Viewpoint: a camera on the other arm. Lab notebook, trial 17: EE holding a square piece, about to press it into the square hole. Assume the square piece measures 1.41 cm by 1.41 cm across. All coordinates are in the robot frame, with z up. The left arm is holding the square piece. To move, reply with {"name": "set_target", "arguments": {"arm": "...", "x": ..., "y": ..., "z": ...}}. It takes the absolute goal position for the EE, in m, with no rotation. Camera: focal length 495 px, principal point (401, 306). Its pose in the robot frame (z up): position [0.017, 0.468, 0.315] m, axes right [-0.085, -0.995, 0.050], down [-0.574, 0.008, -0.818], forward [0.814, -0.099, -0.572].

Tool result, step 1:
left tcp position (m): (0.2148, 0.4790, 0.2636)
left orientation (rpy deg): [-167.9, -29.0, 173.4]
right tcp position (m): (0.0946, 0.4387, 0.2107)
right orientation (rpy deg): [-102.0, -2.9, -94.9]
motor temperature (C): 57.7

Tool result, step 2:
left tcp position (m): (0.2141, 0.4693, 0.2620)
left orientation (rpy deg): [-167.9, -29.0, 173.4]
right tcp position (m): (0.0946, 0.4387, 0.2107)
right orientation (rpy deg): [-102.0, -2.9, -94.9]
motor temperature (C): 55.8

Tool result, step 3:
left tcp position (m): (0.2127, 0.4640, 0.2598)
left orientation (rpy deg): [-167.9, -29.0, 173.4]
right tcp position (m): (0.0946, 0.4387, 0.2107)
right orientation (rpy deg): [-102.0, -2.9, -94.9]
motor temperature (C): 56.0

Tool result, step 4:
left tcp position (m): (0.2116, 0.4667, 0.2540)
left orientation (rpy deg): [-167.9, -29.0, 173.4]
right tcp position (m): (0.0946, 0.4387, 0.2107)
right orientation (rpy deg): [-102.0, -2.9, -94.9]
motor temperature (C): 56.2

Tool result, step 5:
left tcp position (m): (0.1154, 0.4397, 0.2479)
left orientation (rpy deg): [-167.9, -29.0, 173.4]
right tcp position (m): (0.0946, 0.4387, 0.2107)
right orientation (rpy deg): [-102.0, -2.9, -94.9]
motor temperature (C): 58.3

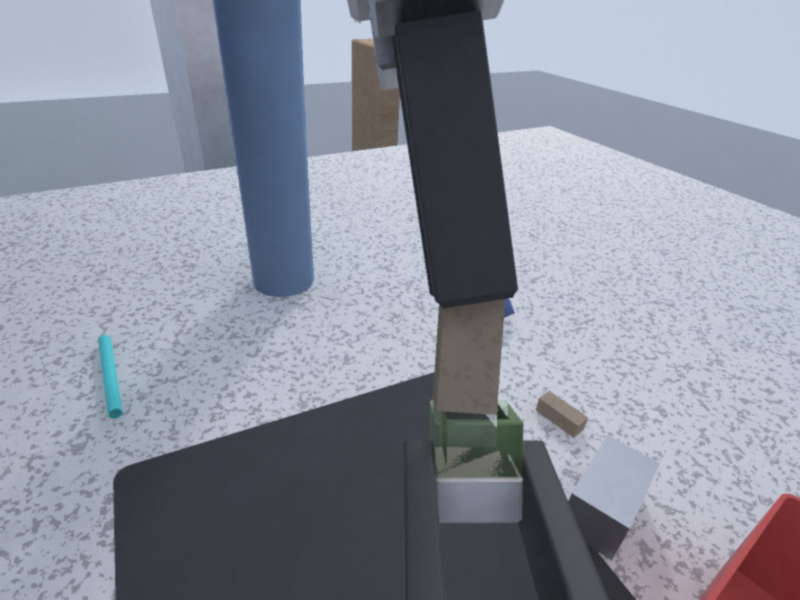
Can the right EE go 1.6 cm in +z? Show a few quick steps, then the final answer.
Now at (0.0946, 0.4387, 0.2107)
Move by (0.0000, 0.0000, 0.0160)
x: 0.0946 + 0.0000 = 0.0946
y: 0.4387 + 0.0000 = 0.4387
z: 0.2107 + 0.0160 = 0.2267
Answer: {"name": "set_target", "arguments": {"arm": "right", "x": 0.0946, "y": 0.4387, "z": 0.2267}}
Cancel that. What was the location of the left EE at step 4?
(0.2116, 0.4667, 0.2540)
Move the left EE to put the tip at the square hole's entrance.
{"name": "set_target", "arguments": {"arm": "left", "x": 0.1144, "y": 0.4371, "z": 0.2473}}
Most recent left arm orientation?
[-167.9, -29.0, 173.4]
